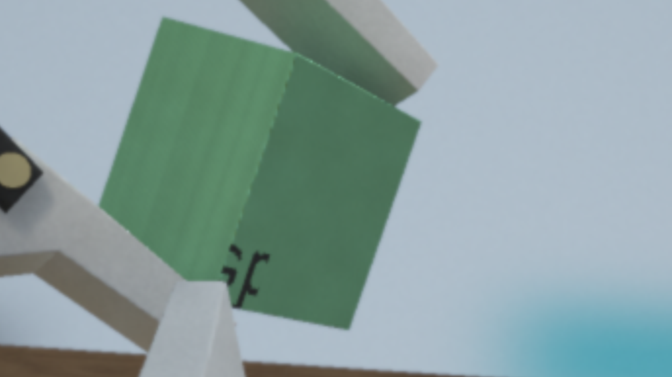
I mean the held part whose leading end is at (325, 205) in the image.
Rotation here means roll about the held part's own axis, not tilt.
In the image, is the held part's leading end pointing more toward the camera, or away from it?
toward

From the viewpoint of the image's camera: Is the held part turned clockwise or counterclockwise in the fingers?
counterclockwise
